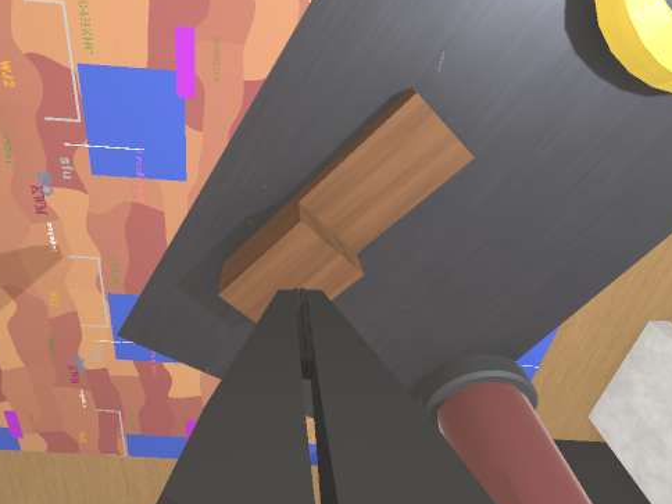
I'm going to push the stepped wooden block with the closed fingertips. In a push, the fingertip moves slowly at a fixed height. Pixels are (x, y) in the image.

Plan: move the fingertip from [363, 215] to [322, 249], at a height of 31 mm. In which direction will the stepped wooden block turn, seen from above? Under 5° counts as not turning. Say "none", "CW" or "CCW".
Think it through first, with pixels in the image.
In the image, it goes mostly left.
The center of mass is at [315, 241]. Projected to the push's height, it's at [317, 254].
The push's line passes through the center of mass.
Pushing left, through the center of mass, slides it with almost no turn.
Answer: none
